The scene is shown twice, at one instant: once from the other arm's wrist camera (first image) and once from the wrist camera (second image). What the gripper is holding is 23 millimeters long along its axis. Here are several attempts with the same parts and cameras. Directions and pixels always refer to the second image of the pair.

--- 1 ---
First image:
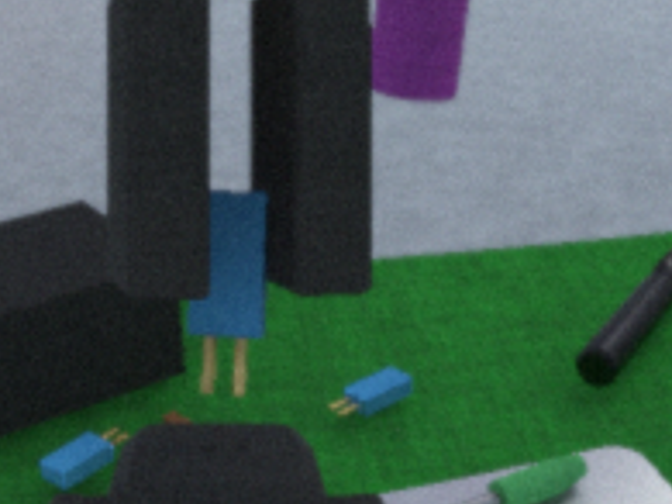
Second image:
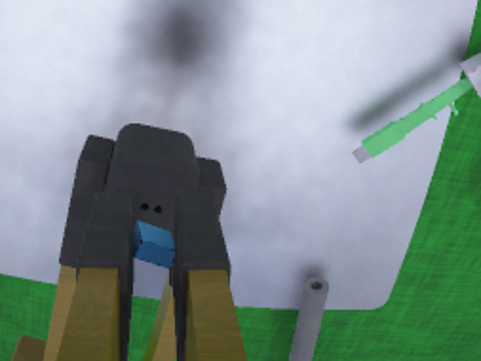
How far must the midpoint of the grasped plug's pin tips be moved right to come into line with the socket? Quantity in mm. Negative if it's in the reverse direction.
1
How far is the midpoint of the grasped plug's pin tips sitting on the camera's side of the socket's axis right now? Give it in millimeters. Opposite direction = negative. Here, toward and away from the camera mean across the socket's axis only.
-2
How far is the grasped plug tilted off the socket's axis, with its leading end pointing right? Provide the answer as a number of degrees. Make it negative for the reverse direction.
-5
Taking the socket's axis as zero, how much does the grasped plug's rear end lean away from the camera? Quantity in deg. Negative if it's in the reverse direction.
-9

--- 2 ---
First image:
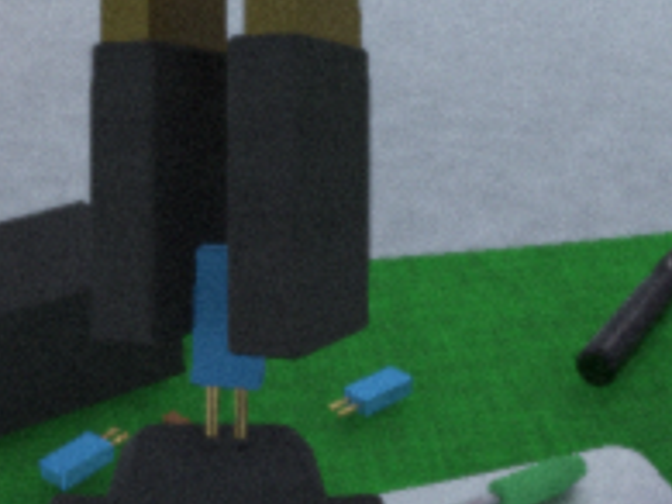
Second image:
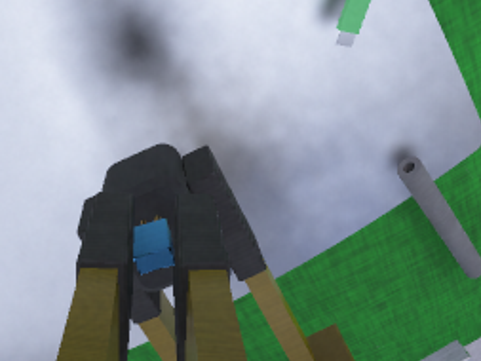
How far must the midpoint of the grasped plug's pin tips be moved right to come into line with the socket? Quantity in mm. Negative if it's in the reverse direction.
2
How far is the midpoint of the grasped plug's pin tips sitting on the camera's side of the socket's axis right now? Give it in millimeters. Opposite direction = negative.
4
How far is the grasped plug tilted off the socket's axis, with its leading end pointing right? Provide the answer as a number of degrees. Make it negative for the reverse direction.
-3
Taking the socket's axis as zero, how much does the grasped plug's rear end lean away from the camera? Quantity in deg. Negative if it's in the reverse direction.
0

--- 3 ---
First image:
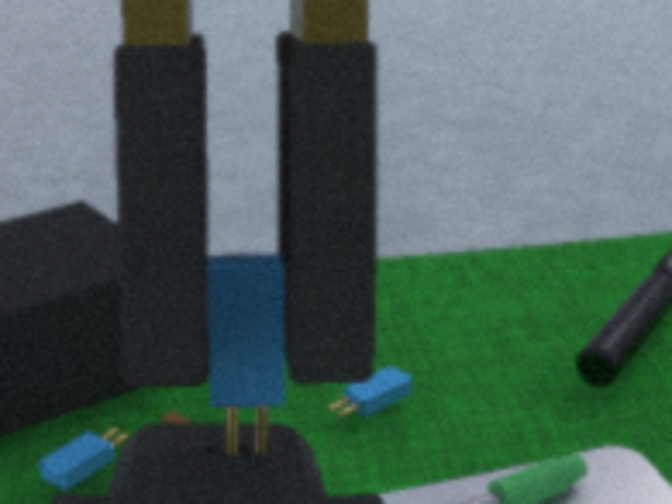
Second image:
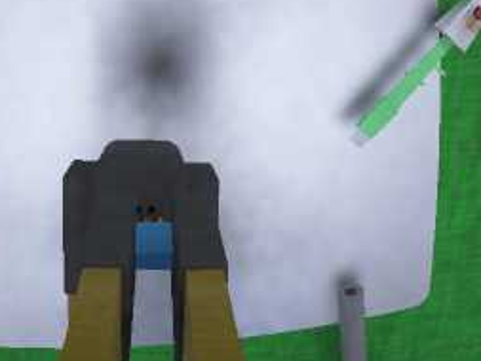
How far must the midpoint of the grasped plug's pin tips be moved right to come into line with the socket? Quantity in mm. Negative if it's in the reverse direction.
-2
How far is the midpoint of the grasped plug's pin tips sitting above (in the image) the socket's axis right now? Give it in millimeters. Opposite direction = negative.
-3
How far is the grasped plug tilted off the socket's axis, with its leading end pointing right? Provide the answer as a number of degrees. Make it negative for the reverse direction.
1
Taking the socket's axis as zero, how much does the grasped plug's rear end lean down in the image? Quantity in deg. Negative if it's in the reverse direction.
9
